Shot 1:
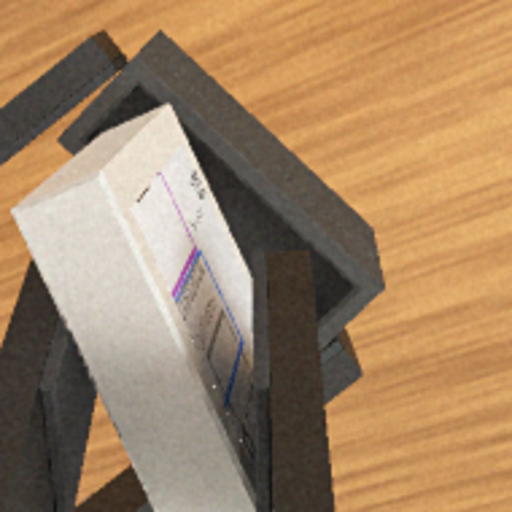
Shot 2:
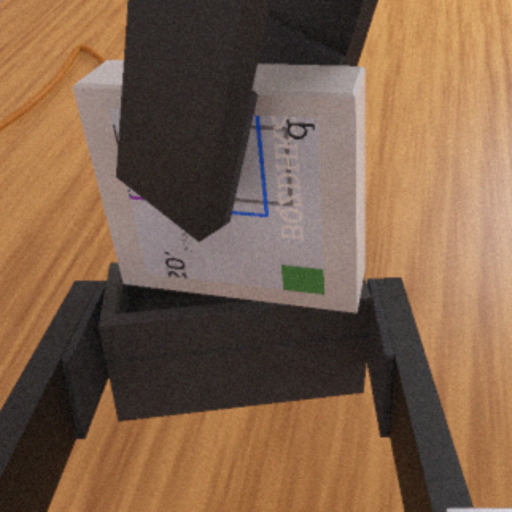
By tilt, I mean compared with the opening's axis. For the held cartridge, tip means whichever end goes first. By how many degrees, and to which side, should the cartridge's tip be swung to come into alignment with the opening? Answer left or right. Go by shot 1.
3 degrees, left

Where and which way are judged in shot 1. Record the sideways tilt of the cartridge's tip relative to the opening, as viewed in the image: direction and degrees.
Right, 3°

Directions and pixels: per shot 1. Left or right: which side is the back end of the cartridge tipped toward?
Left

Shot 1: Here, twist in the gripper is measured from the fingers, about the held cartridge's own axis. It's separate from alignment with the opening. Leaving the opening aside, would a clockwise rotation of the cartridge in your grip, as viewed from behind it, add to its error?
No

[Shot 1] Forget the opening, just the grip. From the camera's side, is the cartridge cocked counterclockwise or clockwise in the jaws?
counterclockwise

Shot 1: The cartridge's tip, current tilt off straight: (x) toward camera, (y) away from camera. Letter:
y

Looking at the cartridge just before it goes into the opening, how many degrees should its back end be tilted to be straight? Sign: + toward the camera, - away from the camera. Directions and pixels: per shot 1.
-2°

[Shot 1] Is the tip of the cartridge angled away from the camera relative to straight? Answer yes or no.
yes

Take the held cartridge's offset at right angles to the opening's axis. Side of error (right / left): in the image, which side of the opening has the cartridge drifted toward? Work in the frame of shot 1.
Left

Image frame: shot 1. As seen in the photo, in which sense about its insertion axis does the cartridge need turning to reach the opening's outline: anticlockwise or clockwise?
anticlockwise

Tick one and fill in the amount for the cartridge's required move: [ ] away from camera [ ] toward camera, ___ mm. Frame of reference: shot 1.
Toward camera, 6.5 mm

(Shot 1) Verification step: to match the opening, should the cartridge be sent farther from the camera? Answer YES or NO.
NO

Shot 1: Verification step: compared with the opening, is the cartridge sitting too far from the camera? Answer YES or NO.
YES
